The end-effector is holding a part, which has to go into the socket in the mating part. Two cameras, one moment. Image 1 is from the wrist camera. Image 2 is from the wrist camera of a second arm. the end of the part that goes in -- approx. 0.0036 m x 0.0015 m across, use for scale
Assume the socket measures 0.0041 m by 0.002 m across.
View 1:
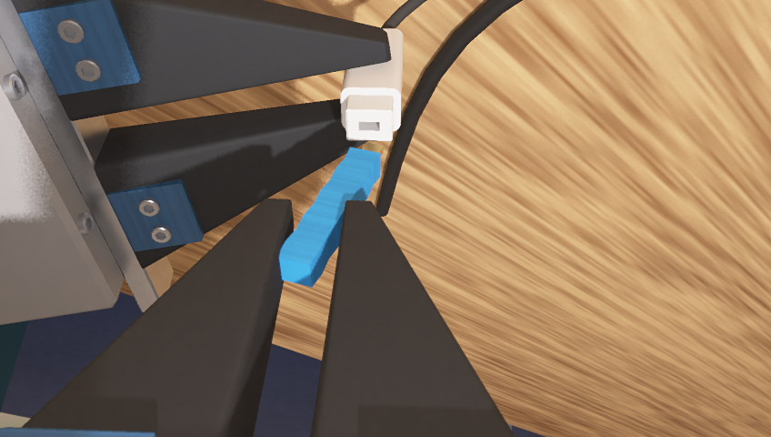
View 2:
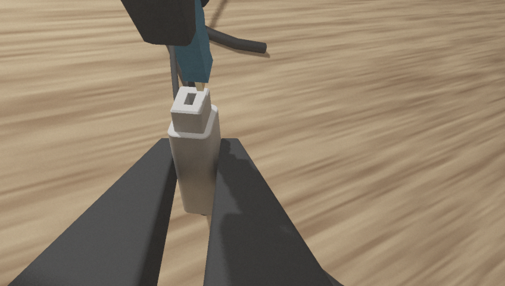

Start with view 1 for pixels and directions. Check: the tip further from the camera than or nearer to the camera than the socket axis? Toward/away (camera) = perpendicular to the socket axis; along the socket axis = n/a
further
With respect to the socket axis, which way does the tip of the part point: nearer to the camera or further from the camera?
nearer
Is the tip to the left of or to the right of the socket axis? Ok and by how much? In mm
1.5 mm right
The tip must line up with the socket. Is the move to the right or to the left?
left
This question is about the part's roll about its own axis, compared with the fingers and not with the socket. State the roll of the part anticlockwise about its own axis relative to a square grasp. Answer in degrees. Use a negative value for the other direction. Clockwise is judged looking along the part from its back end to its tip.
0
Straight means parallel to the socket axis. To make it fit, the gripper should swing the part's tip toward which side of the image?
Left
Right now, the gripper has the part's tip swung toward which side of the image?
Right
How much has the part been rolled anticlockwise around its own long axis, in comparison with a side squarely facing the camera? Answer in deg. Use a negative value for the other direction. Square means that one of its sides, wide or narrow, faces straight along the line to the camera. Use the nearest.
28
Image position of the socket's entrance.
[369, 126]
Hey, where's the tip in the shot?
[375, 147]
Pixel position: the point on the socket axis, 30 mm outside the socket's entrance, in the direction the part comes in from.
[358, 223]
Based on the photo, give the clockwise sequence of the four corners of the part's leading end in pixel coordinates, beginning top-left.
[366, 142], [383, 145], [383, 151], [366, 148]
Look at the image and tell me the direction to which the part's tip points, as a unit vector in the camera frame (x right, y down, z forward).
[0.33, -0.61, 0.72]
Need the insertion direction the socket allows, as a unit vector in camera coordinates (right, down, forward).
[0.04, -0.63, 0.78]
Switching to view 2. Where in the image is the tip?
[201, 84]
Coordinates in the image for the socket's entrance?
[190, 98]
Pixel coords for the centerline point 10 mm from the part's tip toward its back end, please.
[194, 56]
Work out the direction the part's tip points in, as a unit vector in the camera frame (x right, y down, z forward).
[0.04, 0.47, 0.88]
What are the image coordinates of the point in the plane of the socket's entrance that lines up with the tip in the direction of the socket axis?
[203, 95]
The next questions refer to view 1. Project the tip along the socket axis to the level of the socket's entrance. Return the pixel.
[375, 138]
